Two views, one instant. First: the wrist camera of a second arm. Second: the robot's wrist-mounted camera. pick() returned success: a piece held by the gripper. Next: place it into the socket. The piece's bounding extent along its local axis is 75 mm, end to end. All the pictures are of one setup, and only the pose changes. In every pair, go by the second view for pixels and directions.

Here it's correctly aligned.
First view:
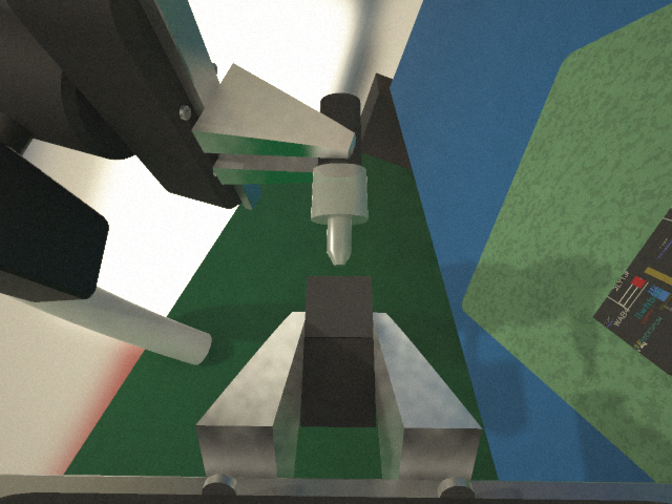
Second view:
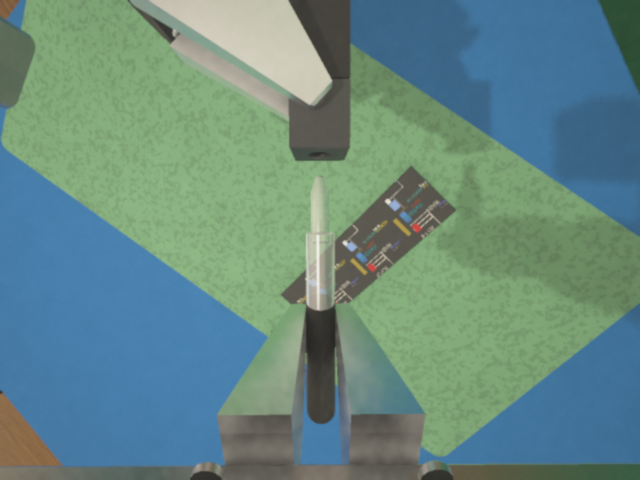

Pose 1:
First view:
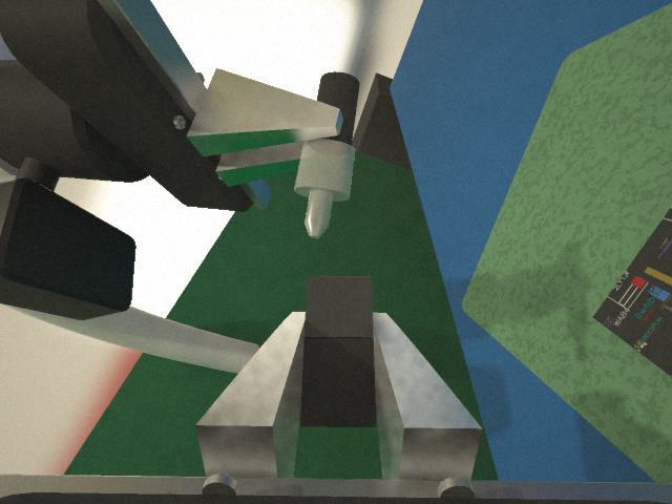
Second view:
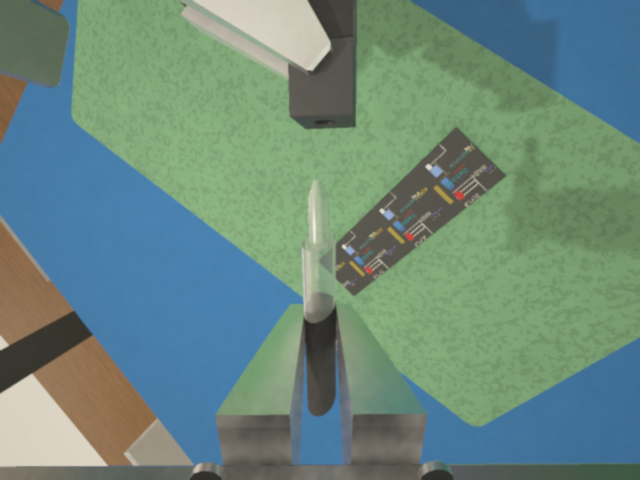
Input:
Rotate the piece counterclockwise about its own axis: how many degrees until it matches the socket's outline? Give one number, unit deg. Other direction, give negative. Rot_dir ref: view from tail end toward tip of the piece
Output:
-4

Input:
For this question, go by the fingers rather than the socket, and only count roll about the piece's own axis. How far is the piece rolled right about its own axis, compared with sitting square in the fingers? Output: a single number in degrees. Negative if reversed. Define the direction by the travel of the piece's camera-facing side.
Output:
-13

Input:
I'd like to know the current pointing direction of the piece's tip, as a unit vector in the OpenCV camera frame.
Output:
[-0.02, -0.96, -0.29]

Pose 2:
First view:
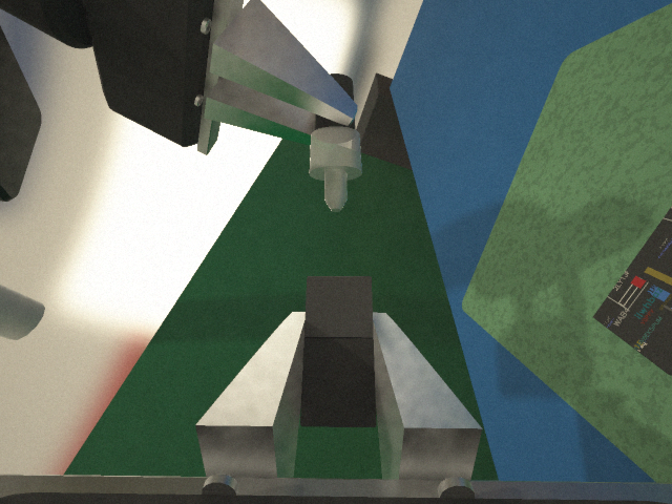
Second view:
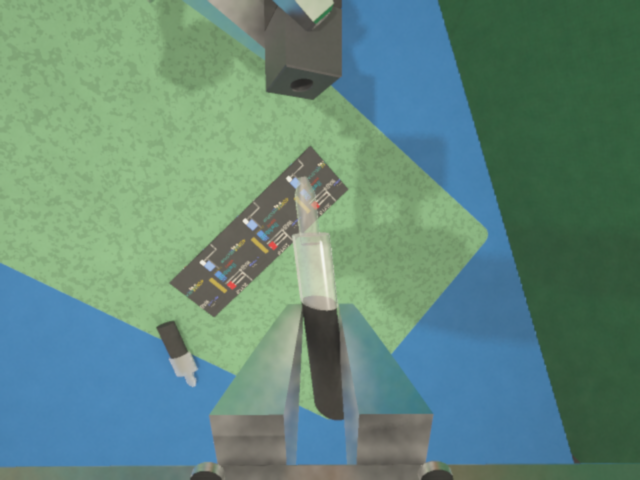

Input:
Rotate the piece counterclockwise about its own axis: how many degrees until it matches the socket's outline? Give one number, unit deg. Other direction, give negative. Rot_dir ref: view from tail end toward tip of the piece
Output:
1

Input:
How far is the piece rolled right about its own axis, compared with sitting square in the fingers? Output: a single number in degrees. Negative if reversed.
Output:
26

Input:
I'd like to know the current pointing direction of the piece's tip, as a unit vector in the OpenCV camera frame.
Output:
[-0.12, -0.99, -0.10]

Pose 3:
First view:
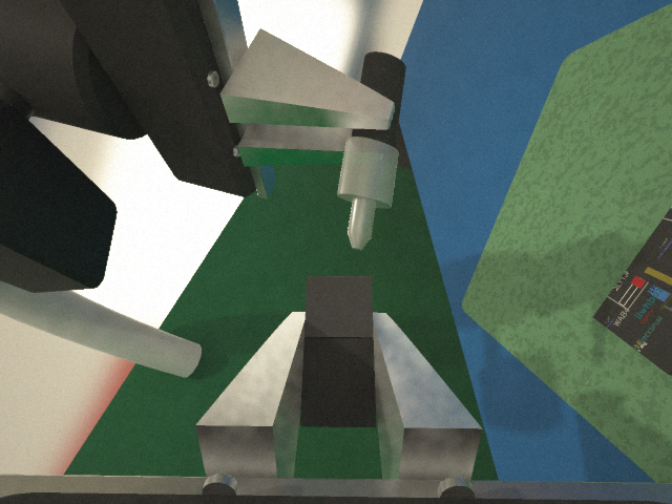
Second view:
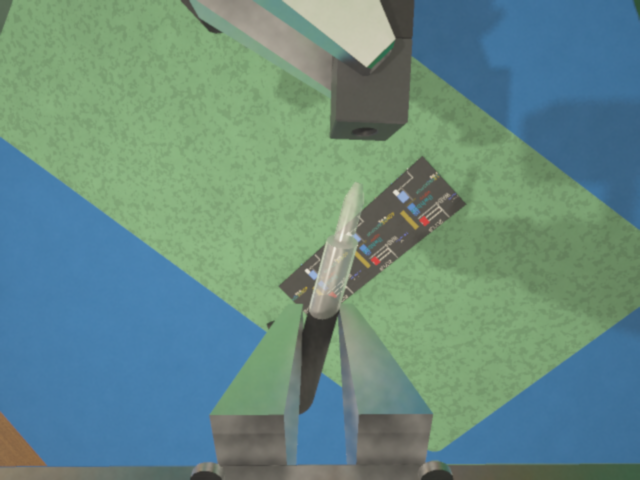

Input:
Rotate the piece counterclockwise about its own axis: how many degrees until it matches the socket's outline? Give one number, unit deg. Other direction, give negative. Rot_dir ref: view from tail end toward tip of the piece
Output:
-17

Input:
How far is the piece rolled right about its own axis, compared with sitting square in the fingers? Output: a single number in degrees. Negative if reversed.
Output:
-16

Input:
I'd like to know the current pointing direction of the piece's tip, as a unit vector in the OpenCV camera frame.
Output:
[0.24, -0.94, -0.24]
